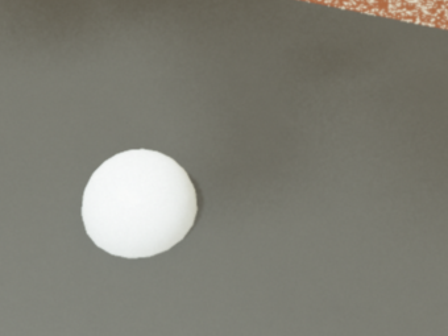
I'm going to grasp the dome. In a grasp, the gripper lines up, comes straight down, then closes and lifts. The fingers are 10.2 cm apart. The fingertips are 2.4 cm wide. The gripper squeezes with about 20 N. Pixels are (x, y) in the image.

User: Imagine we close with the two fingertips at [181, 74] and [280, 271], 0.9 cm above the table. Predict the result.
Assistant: The fingers miss it, and close on air.
